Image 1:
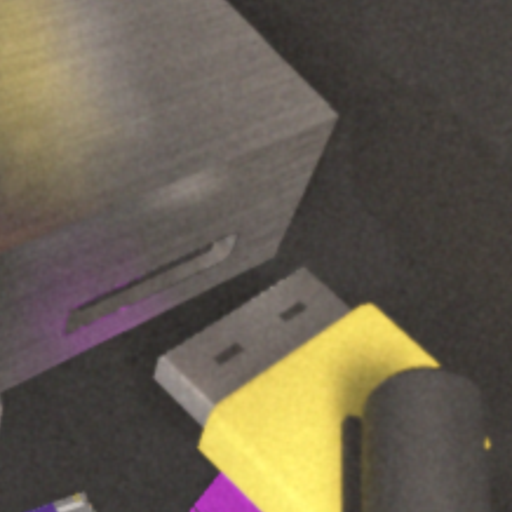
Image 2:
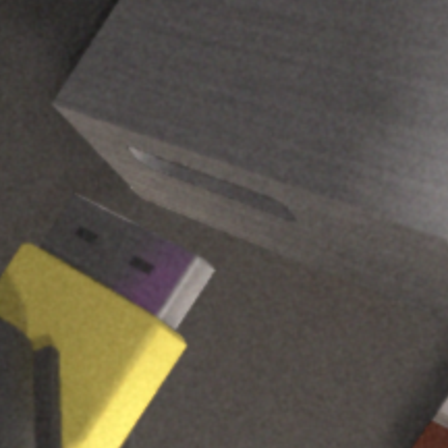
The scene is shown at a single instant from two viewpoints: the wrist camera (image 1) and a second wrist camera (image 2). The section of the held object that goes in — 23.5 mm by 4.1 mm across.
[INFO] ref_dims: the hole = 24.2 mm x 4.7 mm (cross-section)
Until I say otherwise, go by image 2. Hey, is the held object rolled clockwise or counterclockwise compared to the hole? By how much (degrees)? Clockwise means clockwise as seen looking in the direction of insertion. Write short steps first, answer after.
Across its leading end, its midline runs from (81, 198) to (209, 262)
Matched to the hole, that would run from (78, 196) to (211, 264)
So it's rolled about 2° counterclockwise
So: Counterclockwise, 2 degrees
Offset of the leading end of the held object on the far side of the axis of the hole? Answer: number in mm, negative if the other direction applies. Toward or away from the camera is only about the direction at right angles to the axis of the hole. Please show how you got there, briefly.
Image 2: leading end at (140, 228), hole at (206, 181)
Image 1: leading end at (232, 319), hole at (154, 281)
Let g be the gap along the axis, d the offset away from image 2's camera, and s the offset to the right in image 2
s ≈ -3.6 mm
In image 2 it looks 8.8 mm out along the axis: 0.97 g + 0.26 d = 8.8
In image 1 it looks 3.7 mm across the axis (right is positive): 0.97 d - 0.26 s = 3.7
Solving: g = 8.3 mm, d = 2.8 mm
So: 2.8
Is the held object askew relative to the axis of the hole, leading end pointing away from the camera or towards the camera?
Towards
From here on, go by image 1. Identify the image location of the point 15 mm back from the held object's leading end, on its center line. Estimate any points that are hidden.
(326, 408)
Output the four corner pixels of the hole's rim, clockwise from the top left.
(69, 309), (239, 231), (228, 257), (62, 336)
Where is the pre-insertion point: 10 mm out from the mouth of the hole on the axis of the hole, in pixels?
(211, 345)
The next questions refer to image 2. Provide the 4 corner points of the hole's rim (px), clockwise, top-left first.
(126, 145), (281, 201), (297, 222), (143, 164)
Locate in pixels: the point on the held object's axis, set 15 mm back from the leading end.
(73, 331)
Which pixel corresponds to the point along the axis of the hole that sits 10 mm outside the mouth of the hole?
(161, 252)
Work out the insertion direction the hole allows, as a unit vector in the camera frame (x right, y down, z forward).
[0.54, -0.84, 0.01]
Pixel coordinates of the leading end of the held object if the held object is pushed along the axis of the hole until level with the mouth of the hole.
(178, 170)
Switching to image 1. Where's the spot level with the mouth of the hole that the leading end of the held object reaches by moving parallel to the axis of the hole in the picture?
(185, 267)
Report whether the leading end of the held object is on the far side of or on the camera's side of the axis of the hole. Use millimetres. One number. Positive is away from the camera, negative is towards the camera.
2.8
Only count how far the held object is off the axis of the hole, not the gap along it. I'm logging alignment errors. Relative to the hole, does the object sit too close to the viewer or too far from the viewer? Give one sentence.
It sits too far from the viewer.
